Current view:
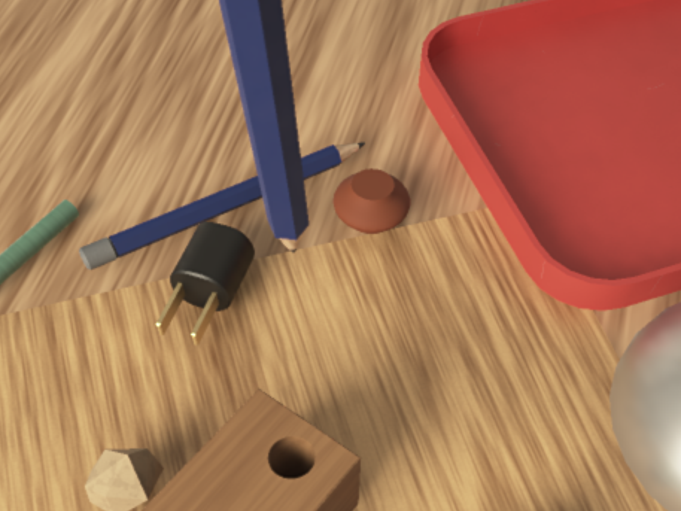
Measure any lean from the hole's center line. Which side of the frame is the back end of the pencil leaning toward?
Left

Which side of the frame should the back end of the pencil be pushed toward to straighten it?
Right

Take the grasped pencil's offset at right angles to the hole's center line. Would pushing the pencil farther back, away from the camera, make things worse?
Yes

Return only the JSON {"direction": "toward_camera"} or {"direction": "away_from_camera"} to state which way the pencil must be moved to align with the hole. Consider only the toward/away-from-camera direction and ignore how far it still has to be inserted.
{"direction": "toward_camera"}

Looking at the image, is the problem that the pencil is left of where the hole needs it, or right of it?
It's right of it.

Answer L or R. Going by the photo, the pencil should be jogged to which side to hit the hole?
L

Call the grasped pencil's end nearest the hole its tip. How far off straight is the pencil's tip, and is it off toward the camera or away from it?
15°, away from the camera
